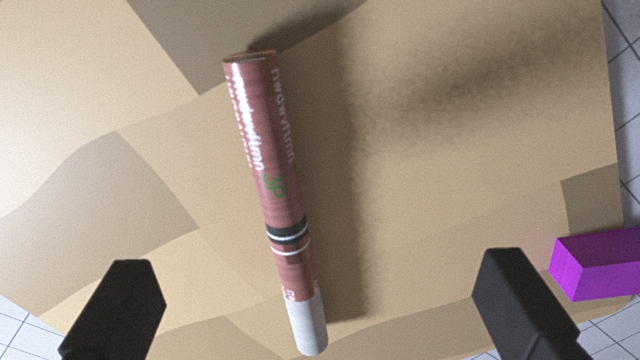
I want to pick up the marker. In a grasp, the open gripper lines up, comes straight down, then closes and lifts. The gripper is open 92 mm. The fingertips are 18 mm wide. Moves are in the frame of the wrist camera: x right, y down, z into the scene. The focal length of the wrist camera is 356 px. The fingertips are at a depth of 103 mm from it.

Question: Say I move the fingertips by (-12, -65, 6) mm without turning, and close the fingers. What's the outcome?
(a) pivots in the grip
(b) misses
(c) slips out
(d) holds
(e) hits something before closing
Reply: d
